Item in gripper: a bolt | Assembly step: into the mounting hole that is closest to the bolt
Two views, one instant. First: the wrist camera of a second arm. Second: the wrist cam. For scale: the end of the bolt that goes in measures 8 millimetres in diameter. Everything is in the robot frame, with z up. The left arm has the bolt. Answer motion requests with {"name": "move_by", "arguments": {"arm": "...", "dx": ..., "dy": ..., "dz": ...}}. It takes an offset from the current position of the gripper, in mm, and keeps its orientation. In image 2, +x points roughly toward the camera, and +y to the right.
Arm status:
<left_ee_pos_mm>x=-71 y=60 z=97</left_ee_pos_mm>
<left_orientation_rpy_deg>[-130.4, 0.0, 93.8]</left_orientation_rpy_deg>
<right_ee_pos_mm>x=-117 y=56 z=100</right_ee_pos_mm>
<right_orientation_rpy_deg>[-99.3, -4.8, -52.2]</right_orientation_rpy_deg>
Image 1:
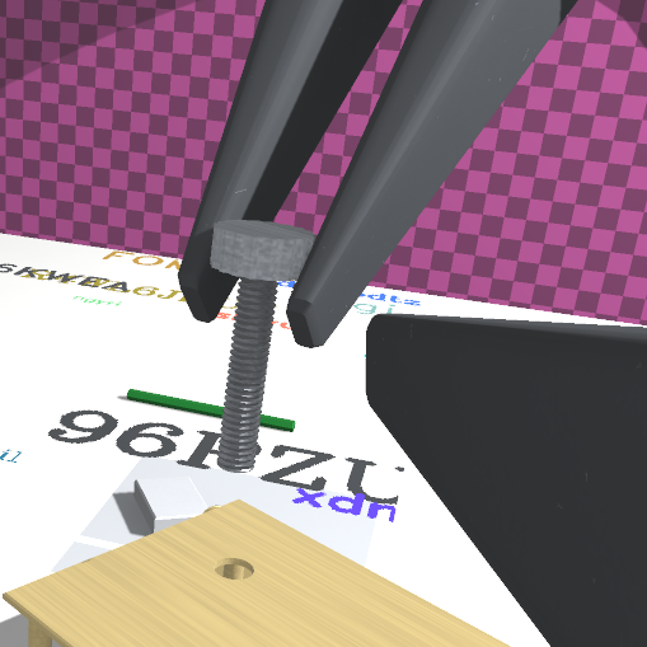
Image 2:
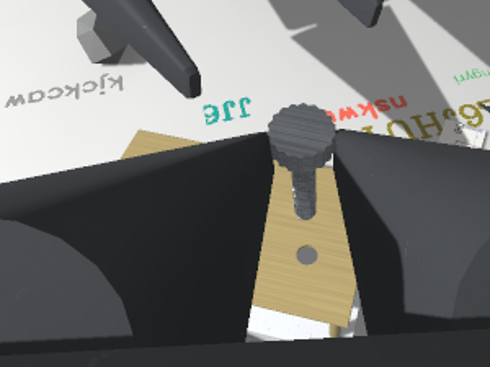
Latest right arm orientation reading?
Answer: [-99.3, -4.8, -52.2]
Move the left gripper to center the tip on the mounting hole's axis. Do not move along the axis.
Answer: {"name": "move_by", "arguments": {"arm": "left", "dx": 4, "dy": 0, "dz": 0}}
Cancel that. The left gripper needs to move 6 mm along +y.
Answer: {"name": "move_by", "arguments": {"arm": "left", "dx": 0, "dy": 6, "dz": 0}}
